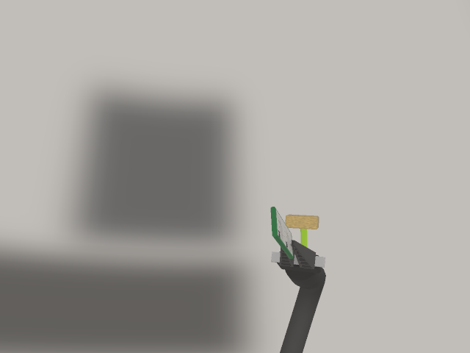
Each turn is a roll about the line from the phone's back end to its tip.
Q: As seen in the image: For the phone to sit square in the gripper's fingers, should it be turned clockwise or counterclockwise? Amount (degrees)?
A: clockwise, 11°
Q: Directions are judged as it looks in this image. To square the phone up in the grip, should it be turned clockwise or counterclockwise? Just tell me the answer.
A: clockwise
